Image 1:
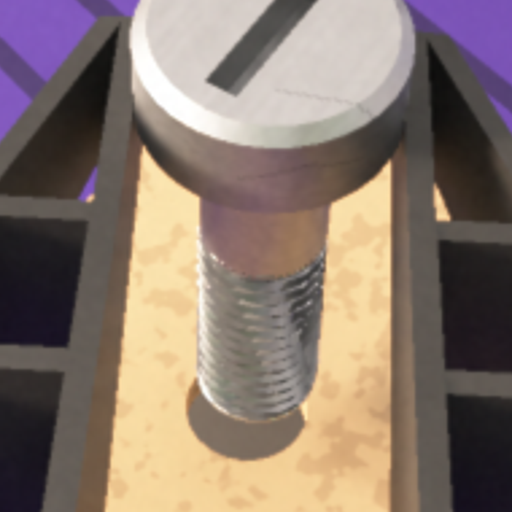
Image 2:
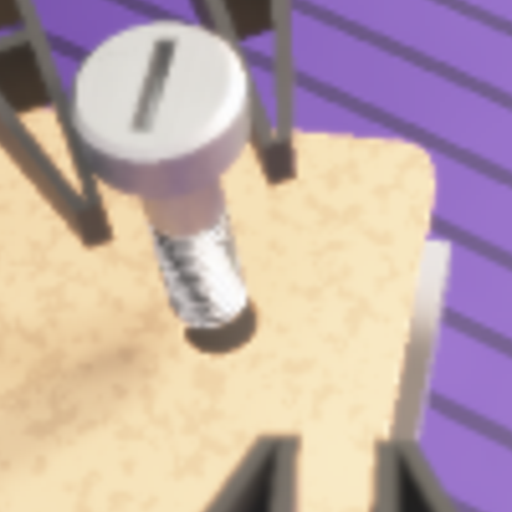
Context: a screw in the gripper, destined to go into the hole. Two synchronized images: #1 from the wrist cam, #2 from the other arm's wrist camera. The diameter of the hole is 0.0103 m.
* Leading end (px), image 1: x=256, y=373
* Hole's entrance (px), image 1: x=246, y=406
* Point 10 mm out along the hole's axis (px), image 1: x=249, y=341
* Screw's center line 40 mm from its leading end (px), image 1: x=272, y=53
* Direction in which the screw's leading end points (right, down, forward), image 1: [0.00, 0.64, 0.77]
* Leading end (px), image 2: x=207, y=296
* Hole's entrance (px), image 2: x=219, y=320
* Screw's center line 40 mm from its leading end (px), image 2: x=157, y=99
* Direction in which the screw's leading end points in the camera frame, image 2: [0.11, 0.45, 0.89]
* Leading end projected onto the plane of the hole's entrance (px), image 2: x=214, y=320
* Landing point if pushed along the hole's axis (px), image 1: x=254, y=410

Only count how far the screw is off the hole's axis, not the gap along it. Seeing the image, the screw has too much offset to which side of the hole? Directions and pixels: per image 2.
The left

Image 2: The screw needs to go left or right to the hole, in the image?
Right
